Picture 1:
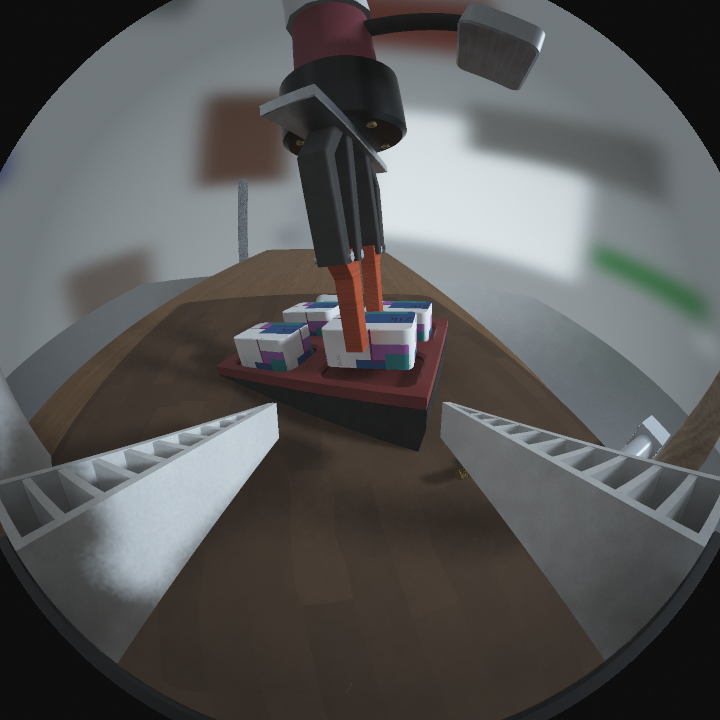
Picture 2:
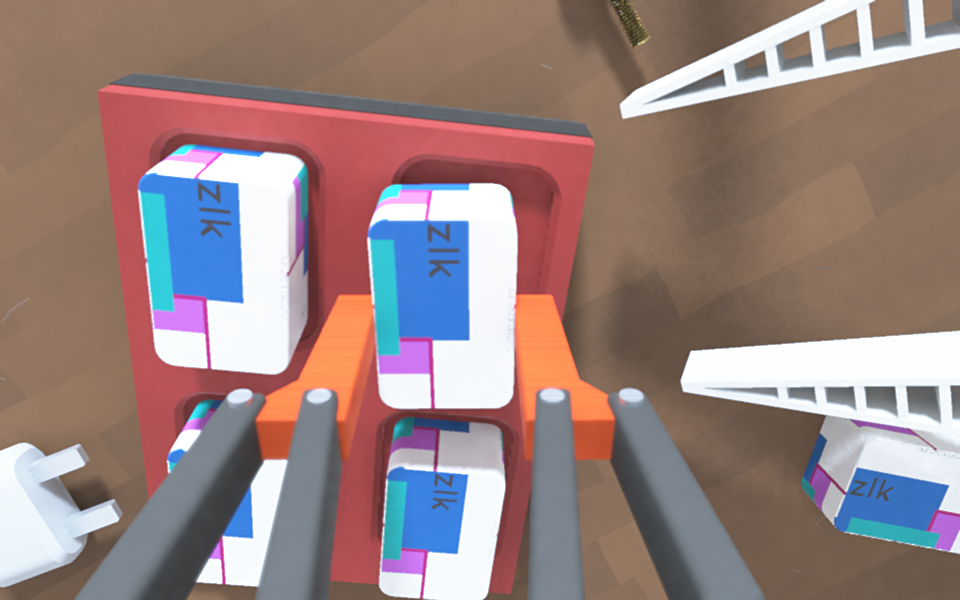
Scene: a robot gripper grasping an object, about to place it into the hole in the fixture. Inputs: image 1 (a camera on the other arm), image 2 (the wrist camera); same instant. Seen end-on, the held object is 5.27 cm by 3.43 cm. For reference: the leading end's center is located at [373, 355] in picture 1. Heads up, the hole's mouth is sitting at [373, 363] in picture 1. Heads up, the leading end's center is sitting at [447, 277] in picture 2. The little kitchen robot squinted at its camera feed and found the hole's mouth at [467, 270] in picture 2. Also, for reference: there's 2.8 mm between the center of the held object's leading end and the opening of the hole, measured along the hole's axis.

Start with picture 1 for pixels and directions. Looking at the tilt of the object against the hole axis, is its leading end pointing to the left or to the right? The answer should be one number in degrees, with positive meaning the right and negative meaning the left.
0
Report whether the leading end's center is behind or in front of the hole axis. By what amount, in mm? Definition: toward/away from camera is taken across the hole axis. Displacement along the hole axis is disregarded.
5.4 mm behind
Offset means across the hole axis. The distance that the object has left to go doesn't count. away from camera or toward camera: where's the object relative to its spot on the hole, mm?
away from camera, 5.4 mm
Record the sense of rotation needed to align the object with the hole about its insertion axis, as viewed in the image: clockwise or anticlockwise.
clockwise
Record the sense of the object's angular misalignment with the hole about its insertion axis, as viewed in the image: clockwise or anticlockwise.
anticlockwise
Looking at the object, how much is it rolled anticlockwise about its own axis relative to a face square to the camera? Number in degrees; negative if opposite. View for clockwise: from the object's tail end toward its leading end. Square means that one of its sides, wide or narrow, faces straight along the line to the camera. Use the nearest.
-16
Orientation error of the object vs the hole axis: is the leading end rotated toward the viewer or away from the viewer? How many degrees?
0°
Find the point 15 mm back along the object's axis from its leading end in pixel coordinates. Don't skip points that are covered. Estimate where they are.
[371, 333]
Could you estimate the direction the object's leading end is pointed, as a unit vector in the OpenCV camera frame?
[0.11, 0.89, 0.44]
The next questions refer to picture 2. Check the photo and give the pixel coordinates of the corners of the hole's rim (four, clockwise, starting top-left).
[400, 158], [558, 175], [526, 368], [387, 355]
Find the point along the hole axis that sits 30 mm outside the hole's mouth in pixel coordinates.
[466, 324]
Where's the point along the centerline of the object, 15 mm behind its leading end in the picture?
[445, 302]
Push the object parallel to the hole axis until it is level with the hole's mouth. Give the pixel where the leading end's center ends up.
[448, 272]
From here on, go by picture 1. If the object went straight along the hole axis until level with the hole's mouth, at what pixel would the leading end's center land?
[374, 359]
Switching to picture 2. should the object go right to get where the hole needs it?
yes
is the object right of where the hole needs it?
no
